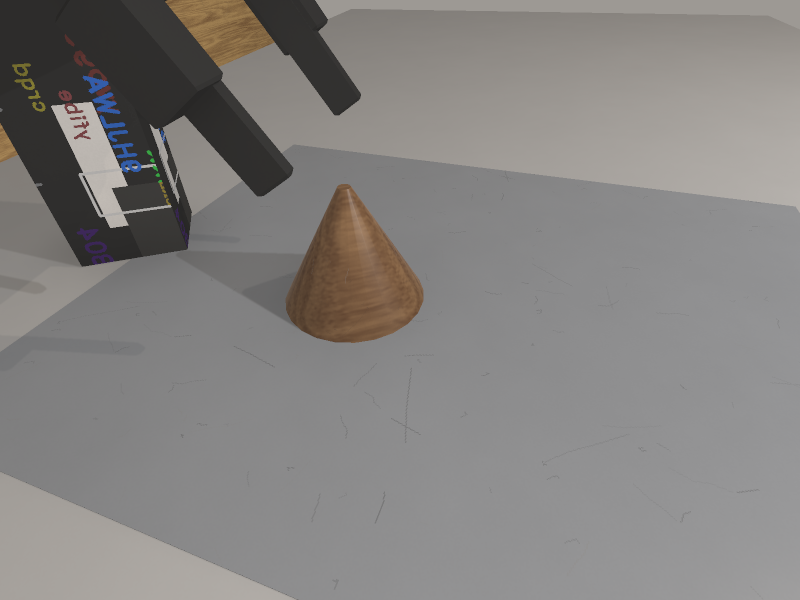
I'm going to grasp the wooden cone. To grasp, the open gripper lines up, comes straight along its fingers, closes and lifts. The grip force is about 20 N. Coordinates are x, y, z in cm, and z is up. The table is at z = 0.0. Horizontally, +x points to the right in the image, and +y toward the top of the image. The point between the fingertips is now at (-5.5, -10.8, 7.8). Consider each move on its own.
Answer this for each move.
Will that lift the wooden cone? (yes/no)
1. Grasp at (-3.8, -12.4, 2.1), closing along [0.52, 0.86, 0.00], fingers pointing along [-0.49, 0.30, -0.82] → no
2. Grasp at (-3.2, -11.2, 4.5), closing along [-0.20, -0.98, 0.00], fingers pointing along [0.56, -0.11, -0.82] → no
